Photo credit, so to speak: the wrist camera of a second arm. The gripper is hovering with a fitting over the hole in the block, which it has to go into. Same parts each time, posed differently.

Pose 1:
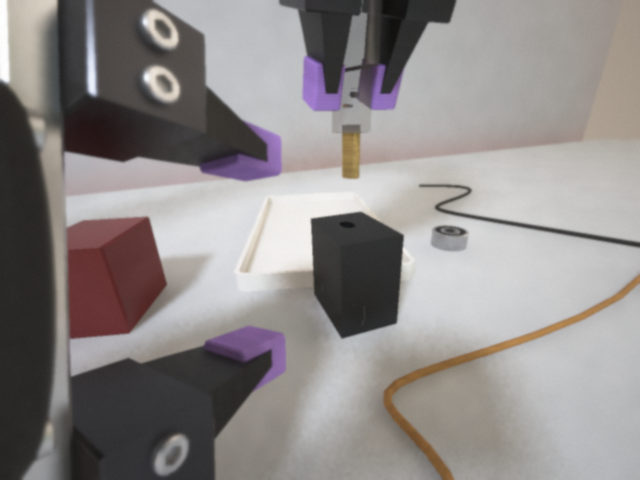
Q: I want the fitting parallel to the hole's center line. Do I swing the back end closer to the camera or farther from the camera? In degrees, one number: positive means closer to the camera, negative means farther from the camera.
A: -0.5

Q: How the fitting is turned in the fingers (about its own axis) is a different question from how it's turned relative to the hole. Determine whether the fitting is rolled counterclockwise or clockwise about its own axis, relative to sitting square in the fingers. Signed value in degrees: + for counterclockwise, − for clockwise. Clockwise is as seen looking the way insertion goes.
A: 27.9

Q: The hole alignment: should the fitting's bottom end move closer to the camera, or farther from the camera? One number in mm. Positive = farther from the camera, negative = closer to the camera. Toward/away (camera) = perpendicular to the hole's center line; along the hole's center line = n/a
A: -3.6

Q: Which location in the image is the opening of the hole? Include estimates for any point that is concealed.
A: (347, 224)

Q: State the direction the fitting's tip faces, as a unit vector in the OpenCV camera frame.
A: [0.03, 0.92, 0.38]

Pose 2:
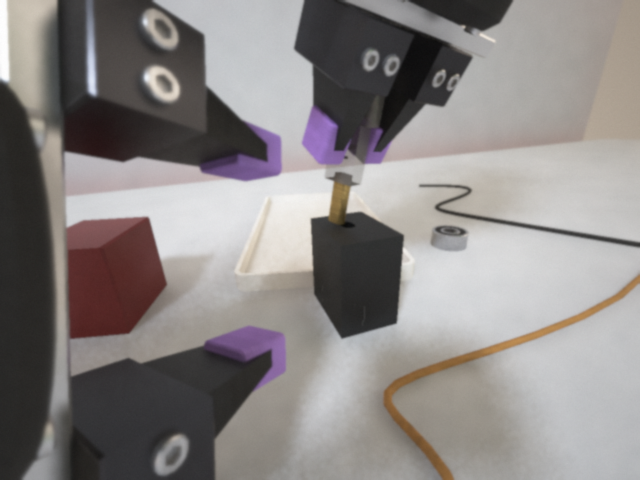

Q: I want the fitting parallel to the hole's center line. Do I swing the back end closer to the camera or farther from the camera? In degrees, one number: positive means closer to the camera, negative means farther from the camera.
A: -3.1

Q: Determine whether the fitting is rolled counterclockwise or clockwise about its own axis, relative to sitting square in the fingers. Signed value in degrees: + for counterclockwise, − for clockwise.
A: 14.4

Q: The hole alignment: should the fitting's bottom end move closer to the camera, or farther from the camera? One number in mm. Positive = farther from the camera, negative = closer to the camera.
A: -0.1

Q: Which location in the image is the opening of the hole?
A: (347, 224)

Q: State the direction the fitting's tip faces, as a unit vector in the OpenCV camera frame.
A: [-0.12, 0.90, 0.43]

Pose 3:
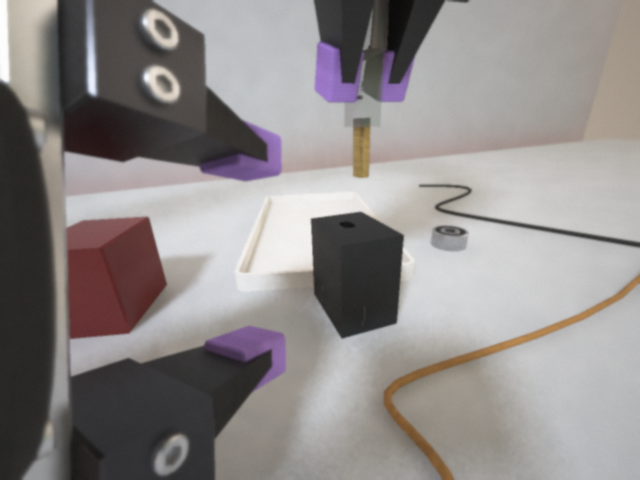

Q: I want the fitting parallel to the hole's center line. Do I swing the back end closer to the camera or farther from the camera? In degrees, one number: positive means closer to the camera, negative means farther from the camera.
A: 0.0

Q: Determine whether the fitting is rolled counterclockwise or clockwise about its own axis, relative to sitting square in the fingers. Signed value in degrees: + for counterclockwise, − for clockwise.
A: 0.0

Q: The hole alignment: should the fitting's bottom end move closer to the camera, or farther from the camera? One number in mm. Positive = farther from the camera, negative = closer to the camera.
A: 6.4

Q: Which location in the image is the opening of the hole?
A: (347, 224)

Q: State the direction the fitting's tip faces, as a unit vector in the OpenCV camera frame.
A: [0.03, 0.93, 0.37]

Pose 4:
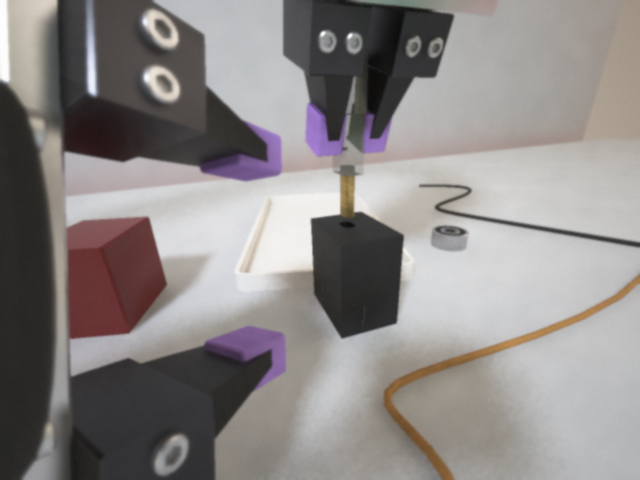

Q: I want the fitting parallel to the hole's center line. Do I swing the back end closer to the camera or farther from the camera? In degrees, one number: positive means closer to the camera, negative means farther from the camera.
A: 0.0

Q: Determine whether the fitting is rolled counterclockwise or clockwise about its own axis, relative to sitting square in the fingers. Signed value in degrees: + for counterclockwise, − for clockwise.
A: 0.0

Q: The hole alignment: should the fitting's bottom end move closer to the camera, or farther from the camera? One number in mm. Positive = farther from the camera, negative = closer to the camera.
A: 0.0

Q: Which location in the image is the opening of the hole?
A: (347, 224)

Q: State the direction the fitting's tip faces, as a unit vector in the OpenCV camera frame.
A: [0.03, 0.93, 0.37]
